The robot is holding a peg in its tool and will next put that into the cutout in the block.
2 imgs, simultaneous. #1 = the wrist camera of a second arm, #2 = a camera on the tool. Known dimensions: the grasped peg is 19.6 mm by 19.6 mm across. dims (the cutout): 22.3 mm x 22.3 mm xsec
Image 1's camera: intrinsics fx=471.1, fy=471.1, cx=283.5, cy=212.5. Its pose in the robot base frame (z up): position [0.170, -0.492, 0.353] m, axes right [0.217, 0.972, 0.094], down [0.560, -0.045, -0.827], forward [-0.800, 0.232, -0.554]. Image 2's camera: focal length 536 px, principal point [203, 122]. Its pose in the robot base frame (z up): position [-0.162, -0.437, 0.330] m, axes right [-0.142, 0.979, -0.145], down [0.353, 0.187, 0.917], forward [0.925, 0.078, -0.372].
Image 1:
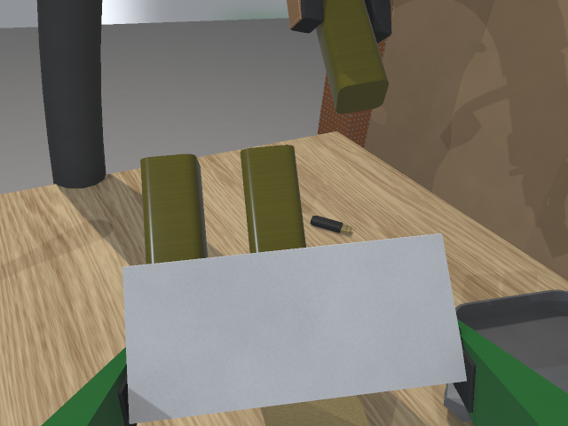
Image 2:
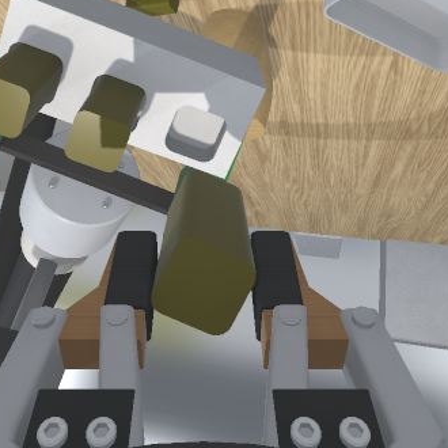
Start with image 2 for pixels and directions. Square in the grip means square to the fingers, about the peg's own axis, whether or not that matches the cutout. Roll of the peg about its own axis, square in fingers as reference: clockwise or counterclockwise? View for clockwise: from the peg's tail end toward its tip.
clockwise
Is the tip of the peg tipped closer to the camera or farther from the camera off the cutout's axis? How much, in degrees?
10° farther
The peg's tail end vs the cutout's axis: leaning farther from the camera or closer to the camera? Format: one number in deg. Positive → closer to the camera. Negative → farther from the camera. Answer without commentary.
10
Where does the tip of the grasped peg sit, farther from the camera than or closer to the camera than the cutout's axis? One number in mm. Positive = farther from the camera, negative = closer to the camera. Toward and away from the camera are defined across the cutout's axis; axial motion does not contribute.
-1
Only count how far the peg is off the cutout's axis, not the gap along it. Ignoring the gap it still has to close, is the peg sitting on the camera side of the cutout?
Yes
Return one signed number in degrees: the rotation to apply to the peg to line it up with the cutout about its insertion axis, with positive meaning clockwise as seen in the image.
-3
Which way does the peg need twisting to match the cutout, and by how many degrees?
Counterclockwise, 3°
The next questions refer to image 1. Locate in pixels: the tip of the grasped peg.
[361, 97]
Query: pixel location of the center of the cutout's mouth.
[374, 244]
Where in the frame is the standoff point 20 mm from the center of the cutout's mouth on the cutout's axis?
[366, 191]
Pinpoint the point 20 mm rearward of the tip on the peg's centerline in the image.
[350, 56]
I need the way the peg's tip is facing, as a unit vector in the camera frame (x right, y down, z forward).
[0.17, 0.92, -0.34]
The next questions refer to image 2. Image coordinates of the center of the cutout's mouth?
[195, 134]
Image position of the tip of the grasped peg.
[205, 205]
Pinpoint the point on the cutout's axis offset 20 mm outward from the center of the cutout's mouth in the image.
[193, 155]
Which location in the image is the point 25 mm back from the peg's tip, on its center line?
[204, 238]
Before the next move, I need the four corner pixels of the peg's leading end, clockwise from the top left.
[190, 165], [246, 190], [219, 243], [164, 218]
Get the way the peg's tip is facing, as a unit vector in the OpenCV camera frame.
[0.01, -0.21, 0.98]
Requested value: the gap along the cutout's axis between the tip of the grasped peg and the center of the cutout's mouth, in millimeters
58
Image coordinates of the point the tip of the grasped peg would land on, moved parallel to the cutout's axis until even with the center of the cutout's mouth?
[207, 132]
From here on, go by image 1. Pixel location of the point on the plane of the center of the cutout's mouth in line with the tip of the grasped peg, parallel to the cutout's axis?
[384, 244]
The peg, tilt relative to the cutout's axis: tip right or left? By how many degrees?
6° right
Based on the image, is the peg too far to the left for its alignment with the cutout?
No
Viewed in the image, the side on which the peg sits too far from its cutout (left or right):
Right
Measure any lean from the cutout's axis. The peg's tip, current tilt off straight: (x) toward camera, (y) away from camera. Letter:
x
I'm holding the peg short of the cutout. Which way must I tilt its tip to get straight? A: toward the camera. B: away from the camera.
B
